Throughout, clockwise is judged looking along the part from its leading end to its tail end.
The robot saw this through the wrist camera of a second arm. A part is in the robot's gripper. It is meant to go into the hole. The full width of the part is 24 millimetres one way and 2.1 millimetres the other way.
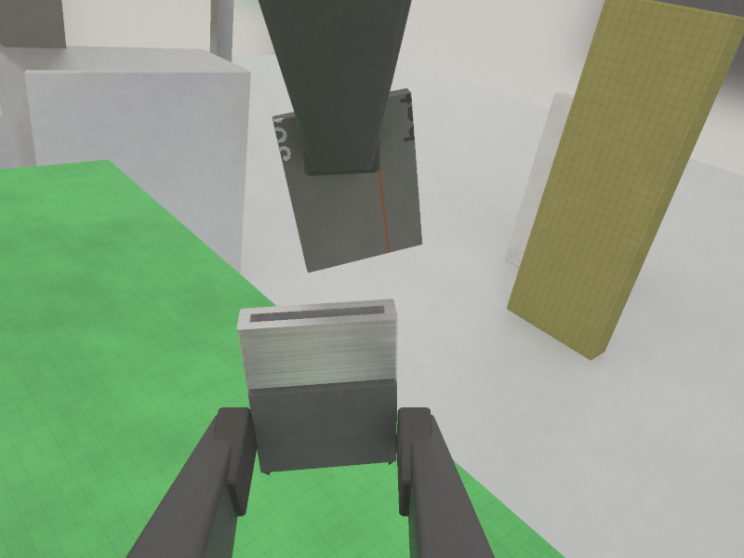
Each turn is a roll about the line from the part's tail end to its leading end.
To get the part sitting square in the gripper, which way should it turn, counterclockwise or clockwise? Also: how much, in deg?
counterclockwise, 8.8 degrees
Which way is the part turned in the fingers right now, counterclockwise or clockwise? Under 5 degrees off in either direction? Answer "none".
clockwise
